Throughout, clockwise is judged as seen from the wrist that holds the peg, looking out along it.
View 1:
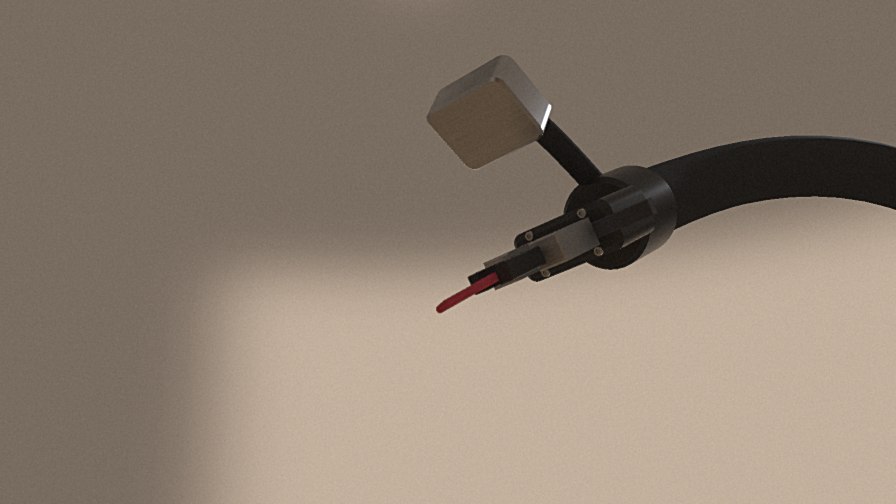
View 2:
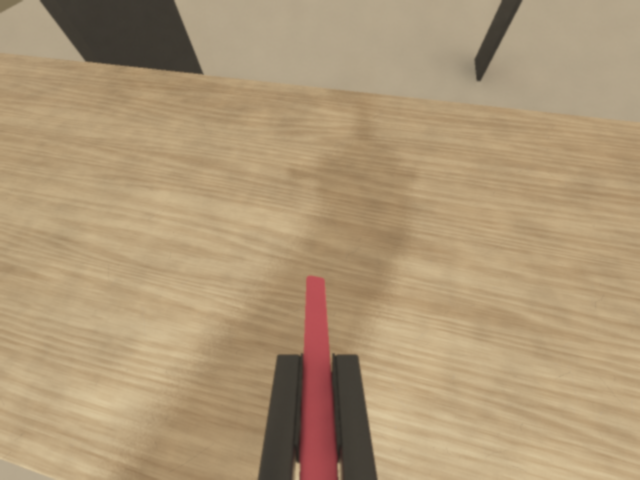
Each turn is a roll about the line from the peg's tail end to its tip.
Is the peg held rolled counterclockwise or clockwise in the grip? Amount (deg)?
15° clockwise
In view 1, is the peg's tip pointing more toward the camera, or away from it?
Toward
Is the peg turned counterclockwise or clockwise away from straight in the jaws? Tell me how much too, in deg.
15° clockwise
